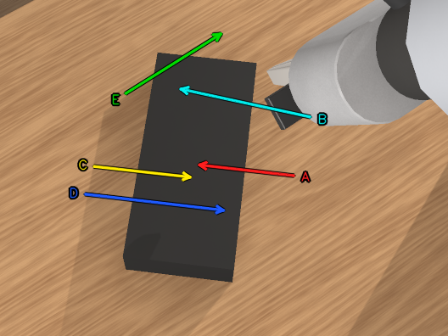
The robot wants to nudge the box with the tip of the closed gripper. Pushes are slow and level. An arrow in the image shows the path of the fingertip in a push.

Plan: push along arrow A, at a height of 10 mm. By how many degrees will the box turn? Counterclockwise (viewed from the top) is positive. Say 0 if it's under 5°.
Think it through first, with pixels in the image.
The push goes from [293, 175] to [199, 164].
In the image, it goes mostly left.
The center of mass is at [193, 162].
The push's line passes through the center of mass.
Pushing left, through the center of mass, slides it with almost no turn.
Answer: 0
